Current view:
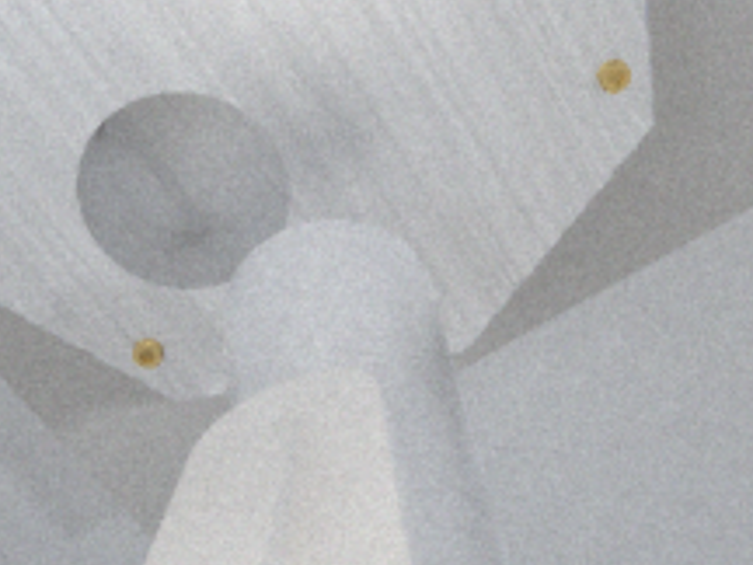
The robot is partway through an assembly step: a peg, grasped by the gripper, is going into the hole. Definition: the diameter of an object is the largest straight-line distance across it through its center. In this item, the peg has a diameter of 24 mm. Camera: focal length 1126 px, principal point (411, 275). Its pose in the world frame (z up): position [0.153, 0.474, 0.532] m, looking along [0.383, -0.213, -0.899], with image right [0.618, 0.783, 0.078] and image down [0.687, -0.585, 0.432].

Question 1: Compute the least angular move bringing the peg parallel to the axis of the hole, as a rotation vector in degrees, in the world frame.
[-2, -10, 0]
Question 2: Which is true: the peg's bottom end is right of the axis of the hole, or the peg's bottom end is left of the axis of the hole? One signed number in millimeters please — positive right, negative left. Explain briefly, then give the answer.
Tip at (329, 308), hole at (184, 194)
Gap along the axis ≈ 29.5 mm
Pushed straight in, it lands at (327, 210)
Its miss has a component of 143.2 px right
Scale that way ≈ 7.36 px/mm
Offset = 143.2 / 7.36 = 19.5 mm
Final answer: 19.5
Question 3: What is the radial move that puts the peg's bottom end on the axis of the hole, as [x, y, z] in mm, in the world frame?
[-14.3, -13.2, 0.0]
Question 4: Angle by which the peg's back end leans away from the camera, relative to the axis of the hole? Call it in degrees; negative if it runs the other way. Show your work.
Tip at (329, 308)
10 mm back along its center line: (338, 363)
If it were straight, that would be at (331, 351)
The difference has a component of 11.8 px farther from the camera
At about 8.16 px/mm, that's 11.8 / 8.16 = 1.4 mm
Its back end leans asin(1.4 / 10) = 8° that way, so its tip points closer to the camera
Final answer: 8
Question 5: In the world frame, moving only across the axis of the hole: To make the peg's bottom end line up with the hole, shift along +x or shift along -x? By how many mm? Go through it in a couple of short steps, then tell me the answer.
Move right ≈ -19.5 mm, along [0.74, 0.67, 0.00]
Move farther from the camera ≈ 0.3 mm, along [0.67, -0.74, 0.00]
x: -19.5 × 0.74 + 0.3 × 0.67 = -14.2 mm
Final answer: -x, 14.2 mm
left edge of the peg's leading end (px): (225, 302)
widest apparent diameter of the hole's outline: 216 px
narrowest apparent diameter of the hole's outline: 194 px
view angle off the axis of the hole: 22°
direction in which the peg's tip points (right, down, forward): [-0.15, -0.57, 0.81]
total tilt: 10°
